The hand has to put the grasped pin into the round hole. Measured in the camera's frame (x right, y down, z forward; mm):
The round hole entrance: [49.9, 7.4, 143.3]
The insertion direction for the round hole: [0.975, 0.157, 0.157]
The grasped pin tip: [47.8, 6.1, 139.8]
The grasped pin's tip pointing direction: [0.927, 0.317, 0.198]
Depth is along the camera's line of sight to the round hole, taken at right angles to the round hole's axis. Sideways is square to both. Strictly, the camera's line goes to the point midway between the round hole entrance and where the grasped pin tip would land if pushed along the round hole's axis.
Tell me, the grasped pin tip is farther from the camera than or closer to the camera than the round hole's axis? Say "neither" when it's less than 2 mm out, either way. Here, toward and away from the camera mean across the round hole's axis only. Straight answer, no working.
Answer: Closer
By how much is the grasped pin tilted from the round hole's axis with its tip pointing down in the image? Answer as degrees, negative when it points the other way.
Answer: 10
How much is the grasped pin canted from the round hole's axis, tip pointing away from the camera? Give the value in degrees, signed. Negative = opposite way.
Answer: 2
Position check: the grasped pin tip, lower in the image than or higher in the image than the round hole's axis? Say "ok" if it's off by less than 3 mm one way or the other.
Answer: ok
